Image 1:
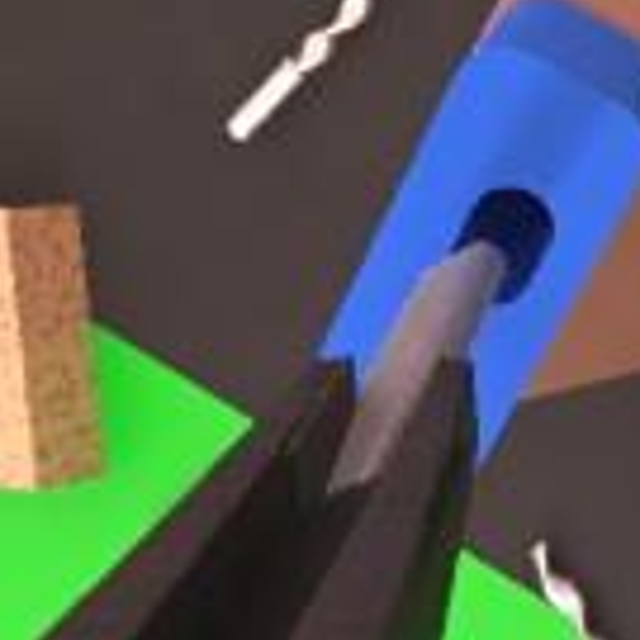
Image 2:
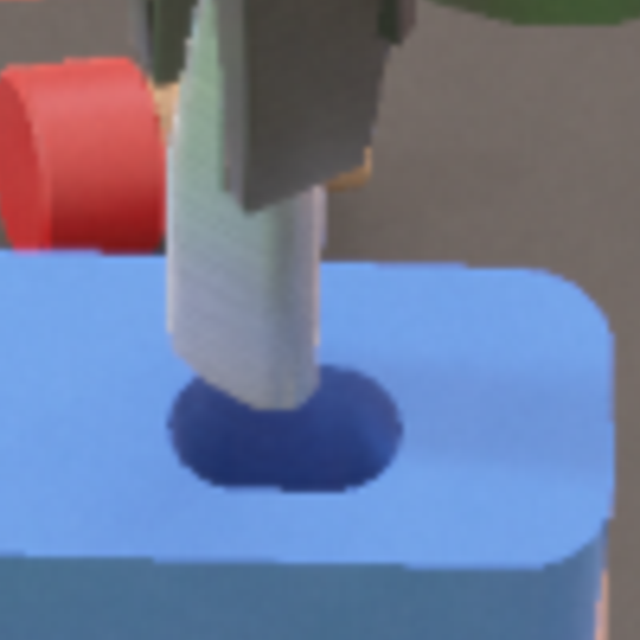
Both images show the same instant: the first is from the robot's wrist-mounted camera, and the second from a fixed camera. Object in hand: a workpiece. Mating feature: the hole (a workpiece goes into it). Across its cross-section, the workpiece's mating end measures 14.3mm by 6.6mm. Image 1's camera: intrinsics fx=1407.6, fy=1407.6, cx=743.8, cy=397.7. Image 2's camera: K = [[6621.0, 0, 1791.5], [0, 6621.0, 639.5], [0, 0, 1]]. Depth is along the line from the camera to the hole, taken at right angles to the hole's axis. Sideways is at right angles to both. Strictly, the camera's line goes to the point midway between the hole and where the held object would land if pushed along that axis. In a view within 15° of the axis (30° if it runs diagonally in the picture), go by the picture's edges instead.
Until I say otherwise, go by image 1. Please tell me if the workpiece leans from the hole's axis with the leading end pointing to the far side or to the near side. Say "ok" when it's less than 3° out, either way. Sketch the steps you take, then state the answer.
If it were straight, the workpiece would be seen about 24° from end-on
It's seen about 24° from end-on
Its rear end leans 24 - 24 = 0°
Answer: ok
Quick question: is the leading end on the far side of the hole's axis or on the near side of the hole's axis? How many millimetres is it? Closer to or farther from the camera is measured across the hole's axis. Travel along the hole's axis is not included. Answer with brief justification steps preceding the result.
Image 1: leading end at (467, 264), hole at (501, 247)
Image 2: leading end at (242, 378), hole at (285, 427)
Let g be the gap along the axis, d the offset away from image 1's camera, and s the offset to the right in image 1
s ≈ -3.4 mm
In image 1 it looks 4.6 mm out along the axis: 0.39 g + 0.92 d + 0.02 s = 4.6
In image 2 it looks 4.3 mm out along the axis: 0.48 g - 0.03 d - 0.87 s = 4.3
Solving: g = 3.0 mm, d = 3.8 mm
Answer: far side, 3.8 mm
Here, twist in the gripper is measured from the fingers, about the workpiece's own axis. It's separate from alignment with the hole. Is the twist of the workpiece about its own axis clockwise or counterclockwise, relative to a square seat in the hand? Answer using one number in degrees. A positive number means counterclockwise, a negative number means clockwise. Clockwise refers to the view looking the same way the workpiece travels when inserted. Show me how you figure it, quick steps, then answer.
Across its leading end, its midline runs from (460, 253) to (474, 274)
Square in the fingers, that would run from (466, 252) to (468, 276)
So it's rolled about 29° counterclockwise
Answer: 29
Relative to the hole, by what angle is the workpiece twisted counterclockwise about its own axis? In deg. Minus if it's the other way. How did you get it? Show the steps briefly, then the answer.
Across its leading end, its midline runs from (460, 253) to (474, 274)
Matched to the hole, that would run from (456, 258) to (479, 270)
So it's rolled about 31° clockwise
Answer: -31
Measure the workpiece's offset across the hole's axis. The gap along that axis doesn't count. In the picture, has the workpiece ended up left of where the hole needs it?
Yes
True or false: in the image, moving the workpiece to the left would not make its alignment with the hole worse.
False
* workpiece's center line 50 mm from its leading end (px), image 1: (392, 412)
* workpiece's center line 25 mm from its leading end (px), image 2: (244, 238)
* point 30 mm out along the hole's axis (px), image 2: (289, 260)
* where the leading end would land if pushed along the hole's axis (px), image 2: (242, 394)
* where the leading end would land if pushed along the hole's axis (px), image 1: (471, 257)
